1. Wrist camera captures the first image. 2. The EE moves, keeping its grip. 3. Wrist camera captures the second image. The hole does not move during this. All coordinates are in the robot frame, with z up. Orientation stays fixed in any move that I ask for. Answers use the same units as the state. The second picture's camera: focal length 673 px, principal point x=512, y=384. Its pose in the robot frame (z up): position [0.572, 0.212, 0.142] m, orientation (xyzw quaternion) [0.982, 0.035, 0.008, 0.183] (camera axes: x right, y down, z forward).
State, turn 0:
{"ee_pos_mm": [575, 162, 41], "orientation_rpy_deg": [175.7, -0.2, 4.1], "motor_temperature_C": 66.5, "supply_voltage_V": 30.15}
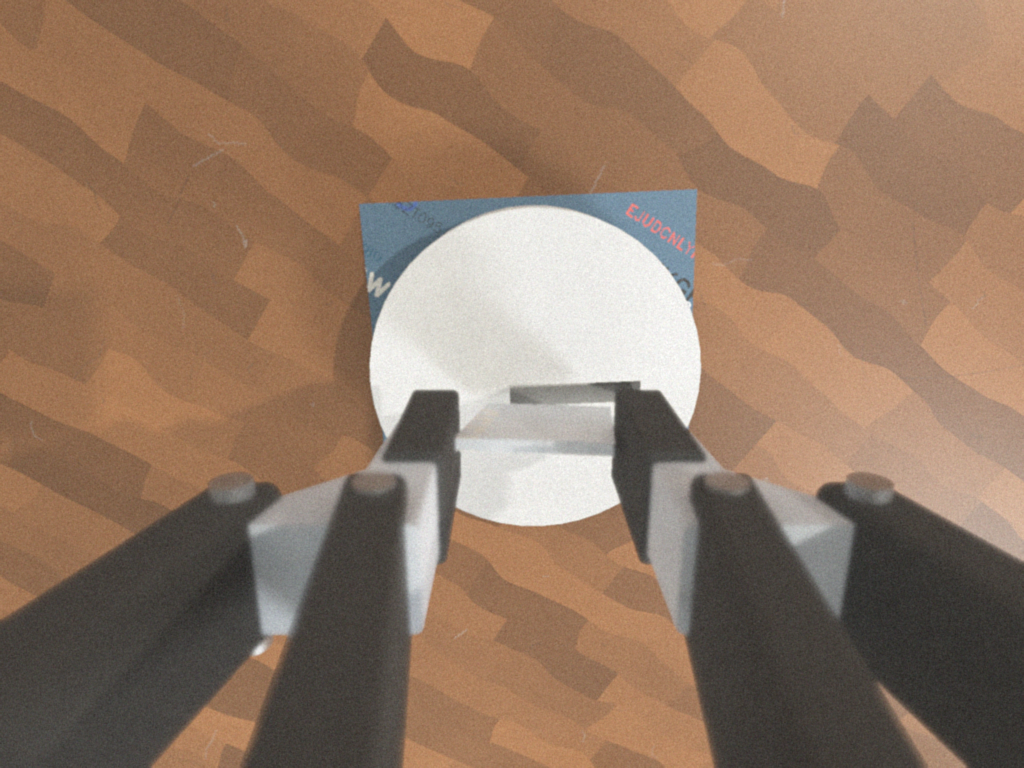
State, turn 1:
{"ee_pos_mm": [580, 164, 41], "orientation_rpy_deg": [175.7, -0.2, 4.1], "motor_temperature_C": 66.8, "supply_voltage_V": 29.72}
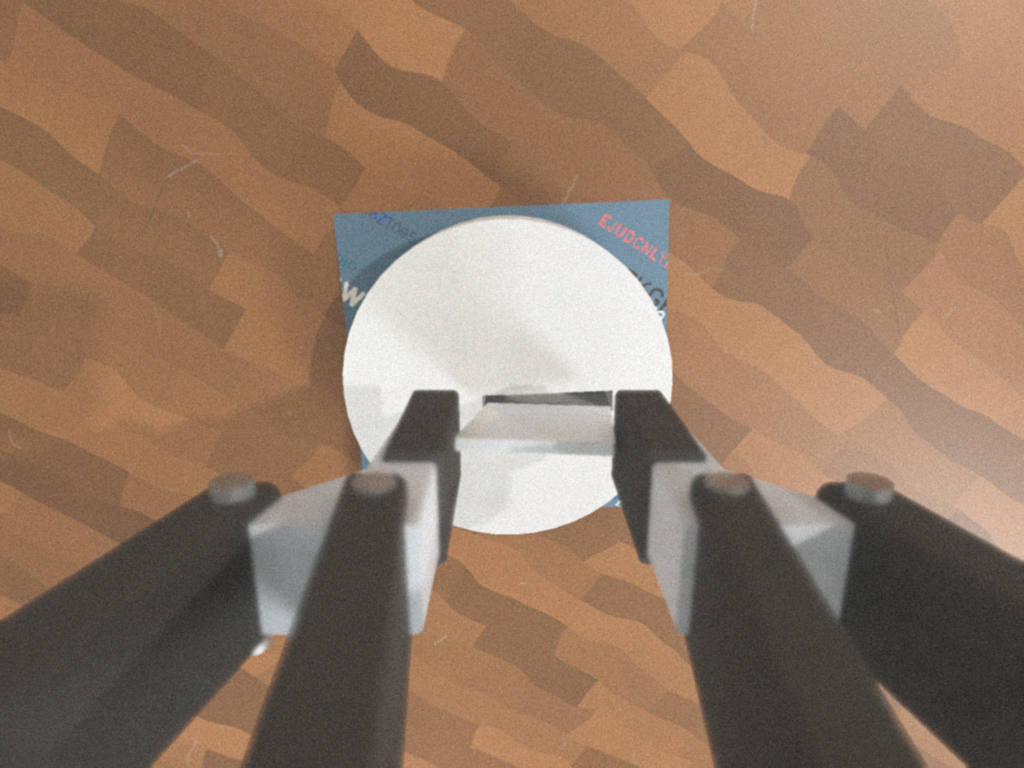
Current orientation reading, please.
[175.7, -0.2, 4.1]
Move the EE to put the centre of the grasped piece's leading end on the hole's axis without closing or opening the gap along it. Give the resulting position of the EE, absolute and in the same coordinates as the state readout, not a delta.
[580, 164, 41]
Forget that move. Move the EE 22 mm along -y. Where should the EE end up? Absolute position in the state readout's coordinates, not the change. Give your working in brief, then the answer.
Now at [580, 164, 41]
Move by [0, -22, 0]
x: 580 + 0 = 580
y: 164 - 22 = 142
z: 41 + 0 = 41
Answer: [580, 142, 41]
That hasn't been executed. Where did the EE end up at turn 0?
[575, 162, 41]
